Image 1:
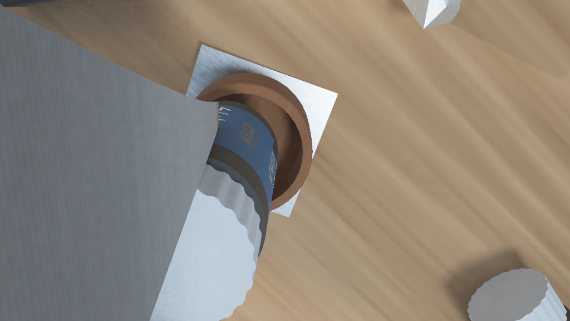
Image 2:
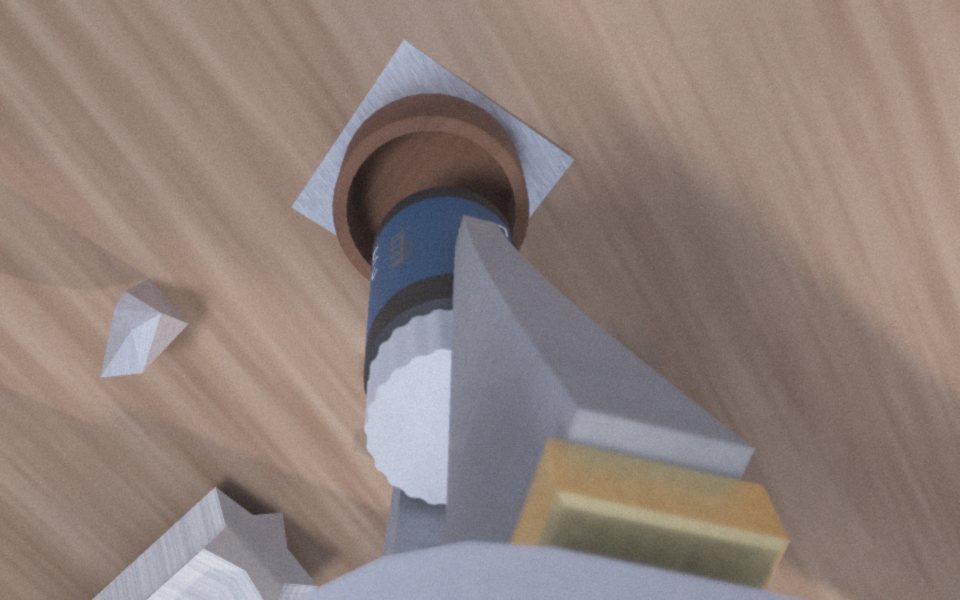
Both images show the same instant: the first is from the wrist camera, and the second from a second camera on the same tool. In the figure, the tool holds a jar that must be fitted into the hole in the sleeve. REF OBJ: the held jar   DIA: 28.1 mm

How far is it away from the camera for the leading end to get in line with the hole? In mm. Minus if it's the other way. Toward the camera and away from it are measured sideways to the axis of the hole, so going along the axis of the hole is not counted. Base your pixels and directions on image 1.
2.3
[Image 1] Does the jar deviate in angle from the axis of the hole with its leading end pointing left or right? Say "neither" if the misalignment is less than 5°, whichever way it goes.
neither
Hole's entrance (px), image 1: [243, 152]
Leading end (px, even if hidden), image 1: [227, 149]
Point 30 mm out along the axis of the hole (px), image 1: [234, 188]
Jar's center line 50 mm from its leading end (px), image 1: [191, 224]
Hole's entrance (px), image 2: [431, 213]
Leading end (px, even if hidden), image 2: [443, 249]
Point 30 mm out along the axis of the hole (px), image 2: [429, 271]
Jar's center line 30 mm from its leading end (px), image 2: [449, 318]
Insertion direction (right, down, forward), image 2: [-0.03, -0.42, 0.90]
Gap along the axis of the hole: 9.2 mm
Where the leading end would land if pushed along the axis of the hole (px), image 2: [443, 233]
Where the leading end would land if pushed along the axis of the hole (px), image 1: [230, 140]
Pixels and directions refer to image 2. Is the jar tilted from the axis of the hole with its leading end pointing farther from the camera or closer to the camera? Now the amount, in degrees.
Closer, 1°
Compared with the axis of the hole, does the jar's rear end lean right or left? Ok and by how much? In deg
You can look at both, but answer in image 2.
Right, 2°
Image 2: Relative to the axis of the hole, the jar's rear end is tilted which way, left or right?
Right
